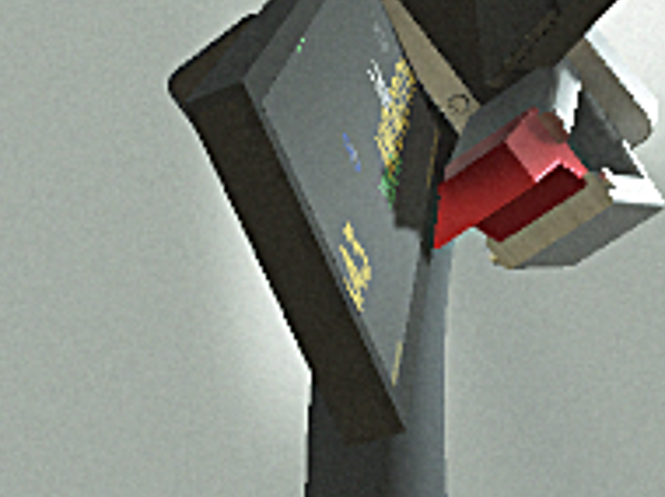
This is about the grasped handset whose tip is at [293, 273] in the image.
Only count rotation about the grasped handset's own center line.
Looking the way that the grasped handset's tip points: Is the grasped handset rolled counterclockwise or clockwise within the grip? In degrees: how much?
Counterclockwise, 15 degrees
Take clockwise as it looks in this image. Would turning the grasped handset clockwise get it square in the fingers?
No
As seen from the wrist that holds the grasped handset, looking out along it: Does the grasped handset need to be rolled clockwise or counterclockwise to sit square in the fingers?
Clockwise
